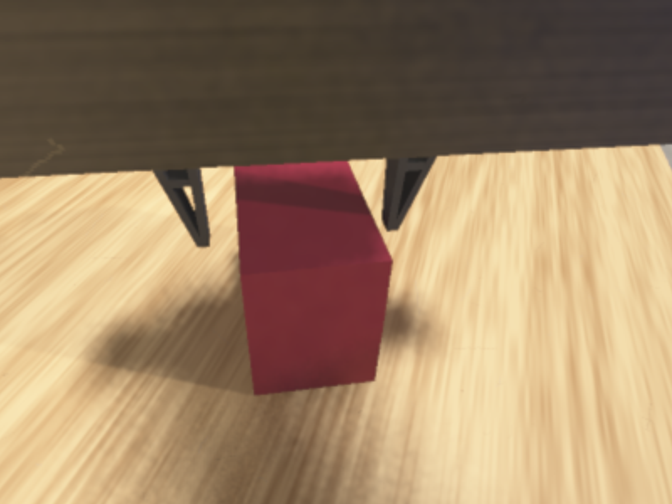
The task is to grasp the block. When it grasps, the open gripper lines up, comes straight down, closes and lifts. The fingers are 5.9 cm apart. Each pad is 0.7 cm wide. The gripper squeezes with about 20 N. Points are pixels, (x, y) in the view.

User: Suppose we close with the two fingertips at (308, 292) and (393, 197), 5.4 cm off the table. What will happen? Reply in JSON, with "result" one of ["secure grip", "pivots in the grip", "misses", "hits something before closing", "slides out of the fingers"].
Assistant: {"result": "slides out of the fingers"}
